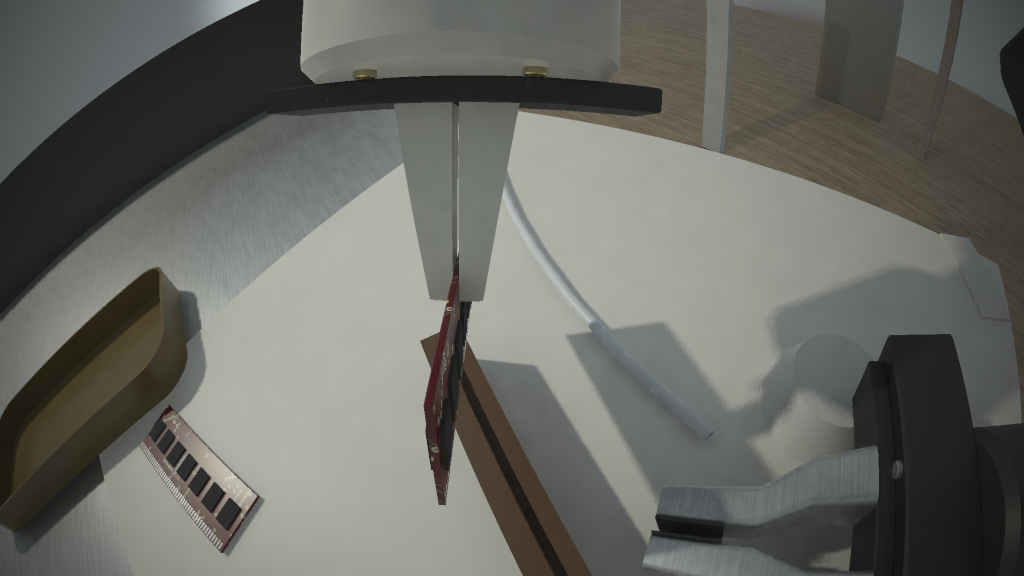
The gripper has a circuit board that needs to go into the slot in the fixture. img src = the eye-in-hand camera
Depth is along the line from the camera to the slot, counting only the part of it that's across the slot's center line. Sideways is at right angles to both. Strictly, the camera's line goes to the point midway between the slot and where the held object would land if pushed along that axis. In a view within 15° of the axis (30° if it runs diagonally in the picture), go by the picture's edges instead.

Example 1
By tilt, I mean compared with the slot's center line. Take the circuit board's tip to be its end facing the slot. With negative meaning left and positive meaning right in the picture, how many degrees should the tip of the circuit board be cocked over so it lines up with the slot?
16.8°
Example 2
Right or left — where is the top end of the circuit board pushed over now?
It is pushed over to the right.
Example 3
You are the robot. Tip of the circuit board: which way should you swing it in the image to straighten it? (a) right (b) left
a
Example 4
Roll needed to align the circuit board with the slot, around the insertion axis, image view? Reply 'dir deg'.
ccw 23.2
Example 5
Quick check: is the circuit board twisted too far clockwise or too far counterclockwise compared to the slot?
clockwise
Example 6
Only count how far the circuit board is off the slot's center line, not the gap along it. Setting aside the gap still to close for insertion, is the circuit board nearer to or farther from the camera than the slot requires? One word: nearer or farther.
farther
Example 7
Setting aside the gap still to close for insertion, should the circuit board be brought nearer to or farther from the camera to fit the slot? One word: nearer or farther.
nearer
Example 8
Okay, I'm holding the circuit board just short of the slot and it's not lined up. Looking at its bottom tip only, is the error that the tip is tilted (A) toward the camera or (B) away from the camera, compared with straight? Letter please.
A
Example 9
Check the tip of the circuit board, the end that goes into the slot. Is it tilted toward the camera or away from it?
Toward the camera
